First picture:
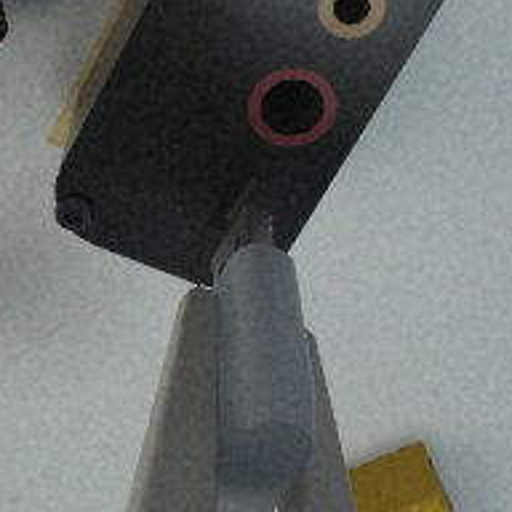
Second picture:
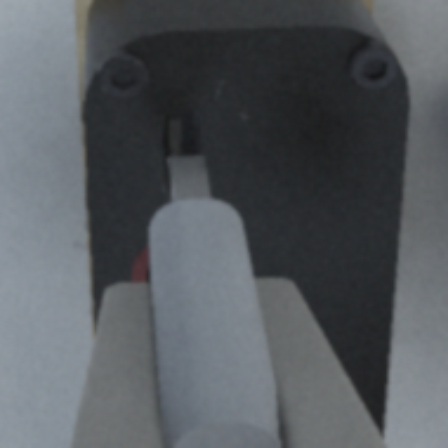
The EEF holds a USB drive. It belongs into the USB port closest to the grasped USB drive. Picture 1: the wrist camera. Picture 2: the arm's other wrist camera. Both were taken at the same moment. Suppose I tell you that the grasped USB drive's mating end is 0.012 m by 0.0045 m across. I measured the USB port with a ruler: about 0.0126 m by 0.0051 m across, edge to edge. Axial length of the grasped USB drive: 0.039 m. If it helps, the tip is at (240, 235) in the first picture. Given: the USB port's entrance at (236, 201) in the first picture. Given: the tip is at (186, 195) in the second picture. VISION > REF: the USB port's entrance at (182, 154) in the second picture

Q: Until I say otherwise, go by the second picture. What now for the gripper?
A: It's lined up and straight, so slide it straight in.
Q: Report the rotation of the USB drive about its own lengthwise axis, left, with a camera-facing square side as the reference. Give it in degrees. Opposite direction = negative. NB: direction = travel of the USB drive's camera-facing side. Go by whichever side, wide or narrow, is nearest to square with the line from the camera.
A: -6
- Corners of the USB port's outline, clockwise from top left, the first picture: (240, 166), (267, 177), (233, 234), (206, 224)
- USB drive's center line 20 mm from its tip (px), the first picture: (248, 338)
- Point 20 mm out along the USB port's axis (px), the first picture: (242, 293)
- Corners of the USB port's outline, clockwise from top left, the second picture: (162, 113), (201, 112), (202, 193), (164, 194)
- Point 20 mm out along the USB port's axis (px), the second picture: (197, 260)
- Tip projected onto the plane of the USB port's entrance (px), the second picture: (181, 155)
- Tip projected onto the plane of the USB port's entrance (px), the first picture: (238, 200)
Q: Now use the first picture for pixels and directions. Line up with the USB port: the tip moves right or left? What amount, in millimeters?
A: 0.3 mm left
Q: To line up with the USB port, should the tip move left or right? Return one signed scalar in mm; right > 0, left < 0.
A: -0.3
